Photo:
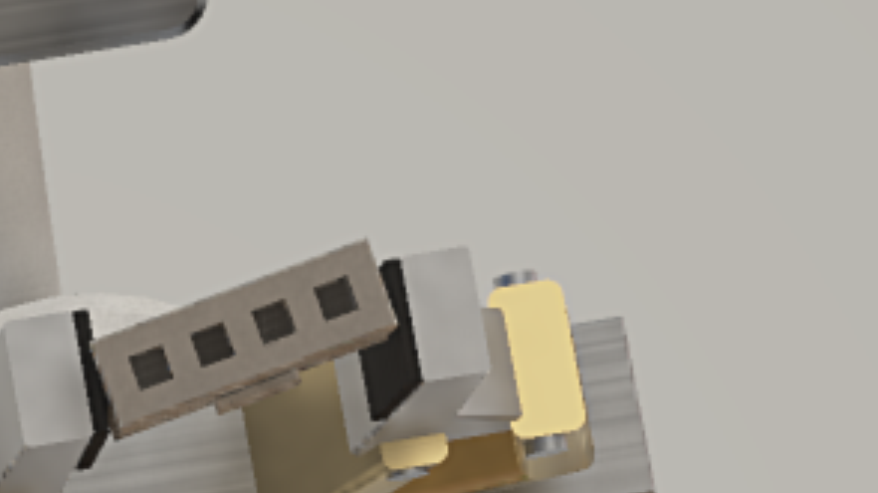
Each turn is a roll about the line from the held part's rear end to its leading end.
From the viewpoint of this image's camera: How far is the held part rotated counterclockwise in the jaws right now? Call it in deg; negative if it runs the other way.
+11
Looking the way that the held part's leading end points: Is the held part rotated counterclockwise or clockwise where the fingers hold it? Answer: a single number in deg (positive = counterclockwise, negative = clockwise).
-11
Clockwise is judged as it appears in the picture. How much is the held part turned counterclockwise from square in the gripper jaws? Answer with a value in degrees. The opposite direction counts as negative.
+11
